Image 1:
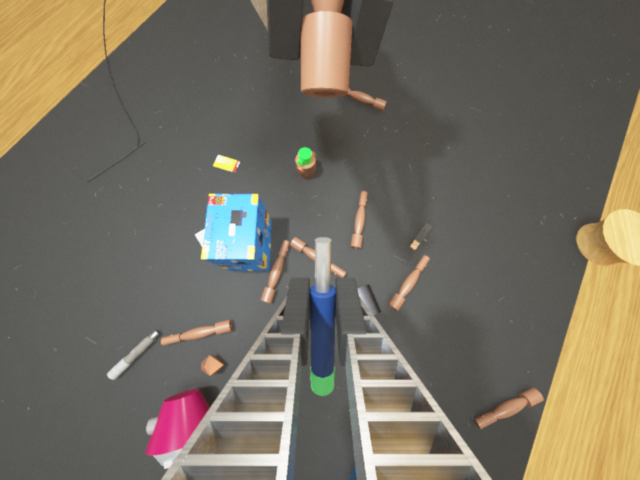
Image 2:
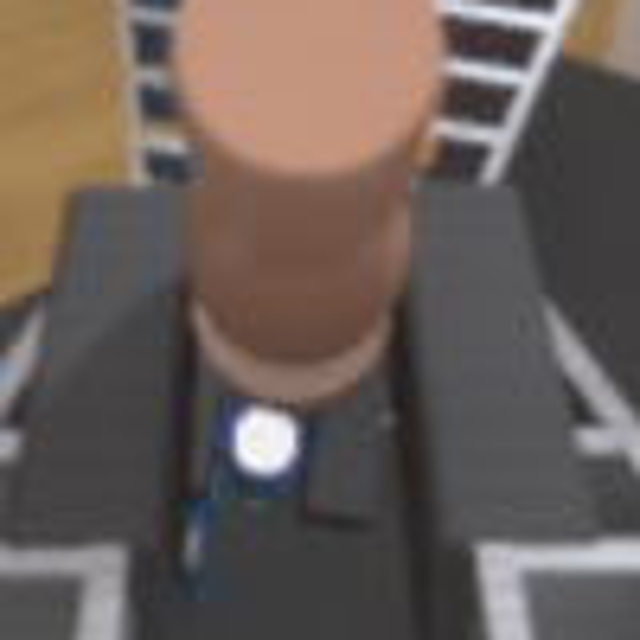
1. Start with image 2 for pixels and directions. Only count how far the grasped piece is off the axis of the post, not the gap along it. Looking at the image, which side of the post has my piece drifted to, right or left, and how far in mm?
Right, 1 mm

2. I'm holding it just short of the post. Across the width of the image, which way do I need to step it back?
To the left.

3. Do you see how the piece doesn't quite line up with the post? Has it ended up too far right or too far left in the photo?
It's ended up too far right.

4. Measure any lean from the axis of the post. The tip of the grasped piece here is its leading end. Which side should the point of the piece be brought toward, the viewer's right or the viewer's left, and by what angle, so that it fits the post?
The viewer's left, 1.6°

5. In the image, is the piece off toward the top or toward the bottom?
Top

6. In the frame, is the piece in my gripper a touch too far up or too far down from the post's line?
up

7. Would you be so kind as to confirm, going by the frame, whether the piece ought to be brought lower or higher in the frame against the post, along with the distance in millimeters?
Lower, 6 mm
